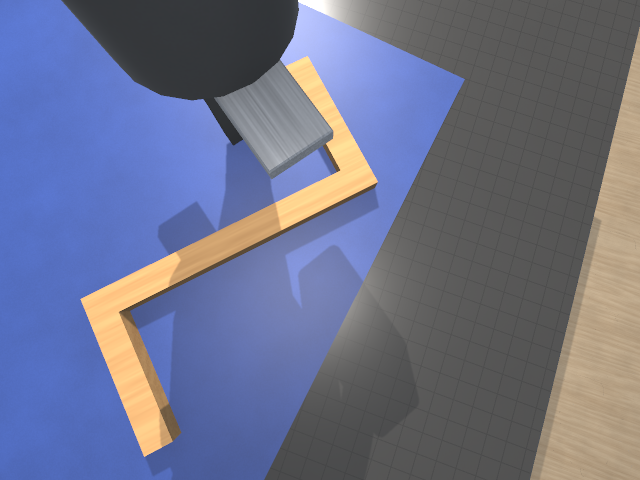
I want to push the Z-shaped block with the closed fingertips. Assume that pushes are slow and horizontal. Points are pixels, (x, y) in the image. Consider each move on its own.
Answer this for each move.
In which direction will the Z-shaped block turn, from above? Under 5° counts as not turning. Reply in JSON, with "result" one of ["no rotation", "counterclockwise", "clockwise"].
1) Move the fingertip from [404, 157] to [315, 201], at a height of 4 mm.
{"result": "no rotation"}
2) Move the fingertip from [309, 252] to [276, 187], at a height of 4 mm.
{"result": "counterclockwise"}
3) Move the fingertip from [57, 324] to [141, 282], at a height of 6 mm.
{"result": "no rotation"}
